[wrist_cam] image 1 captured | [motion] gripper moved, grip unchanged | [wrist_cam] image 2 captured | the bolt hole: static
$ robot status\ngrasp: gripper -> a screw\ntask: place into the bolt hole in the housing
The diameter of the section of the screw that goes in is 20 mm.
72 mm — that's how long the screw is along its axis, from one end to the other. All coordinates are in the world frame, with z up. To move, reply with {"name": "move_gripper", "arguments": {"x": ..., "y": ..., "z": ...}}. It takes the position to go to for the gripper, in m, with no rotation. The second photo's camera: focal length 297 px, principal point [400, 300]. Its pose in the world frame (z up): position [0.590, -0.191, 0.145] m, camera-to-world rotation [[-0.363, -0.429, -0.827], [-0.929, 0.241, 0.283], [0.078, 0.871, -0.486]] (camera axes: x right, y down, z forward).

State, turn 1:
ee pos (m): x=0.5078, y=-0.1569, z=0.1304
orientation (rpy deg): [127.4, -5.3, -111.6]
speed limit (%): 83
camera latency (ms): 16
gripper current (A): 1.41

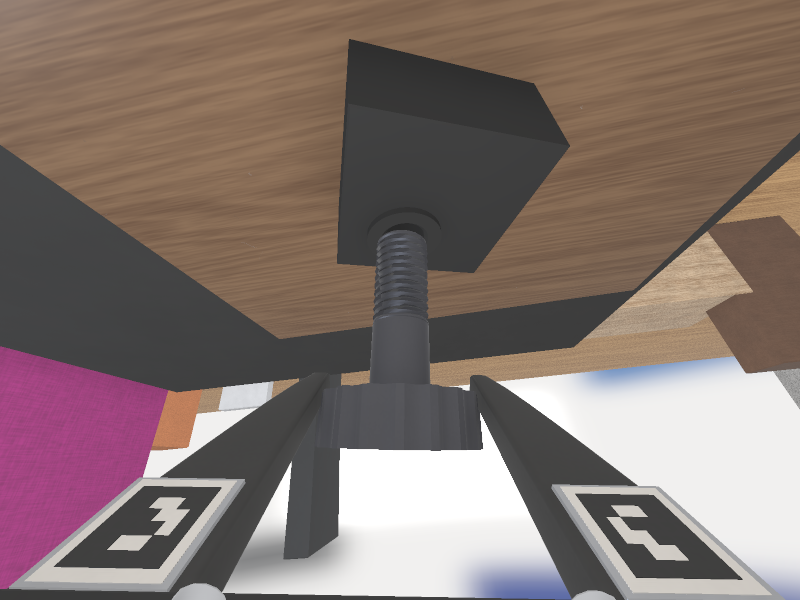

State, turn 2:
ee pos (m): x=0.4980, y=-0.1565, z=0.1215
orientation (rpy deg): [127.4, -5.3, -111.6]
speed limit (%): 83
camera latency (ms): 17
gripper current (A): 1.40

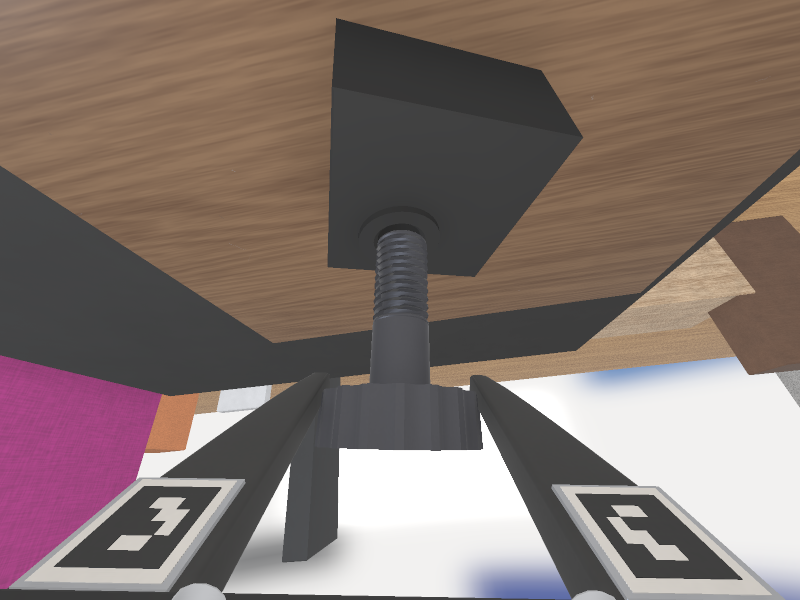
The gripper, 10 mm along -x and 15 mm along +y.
{"name": "move_gripper", "arguments": {"x": 0.4880, "y": -0.1415, "z": 0.1215}}
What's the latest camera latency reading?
17 ms
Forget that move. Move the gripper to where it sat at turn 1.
{"name": "move_gripper", "arguments": {"x": 0.5078, "y": -0.1569, "z": 0.1304}}
